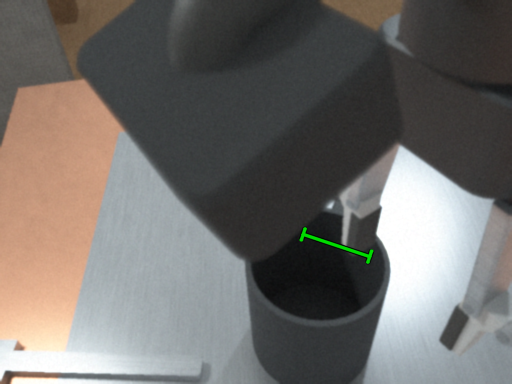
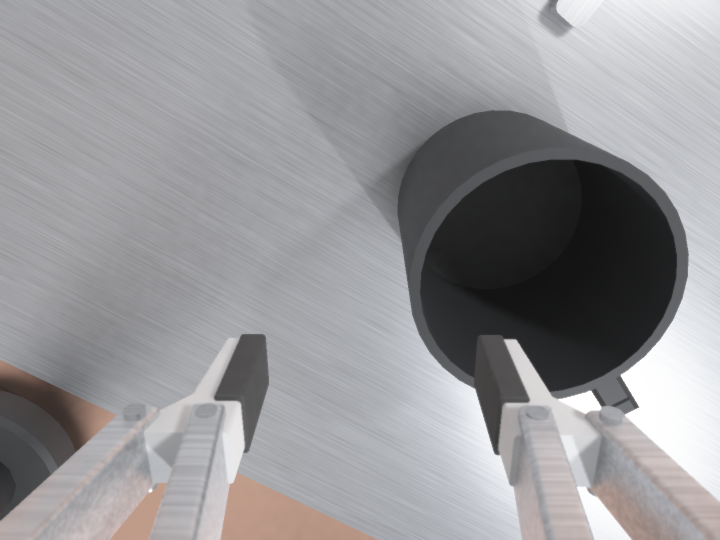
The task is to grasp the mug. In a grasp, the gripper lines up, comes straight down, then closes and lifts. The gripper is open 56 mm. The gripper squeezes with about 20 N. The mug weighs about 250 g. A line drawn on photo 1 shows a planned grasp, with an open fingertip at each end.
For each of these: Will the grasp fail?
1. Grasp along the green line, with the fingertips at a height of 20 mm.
No
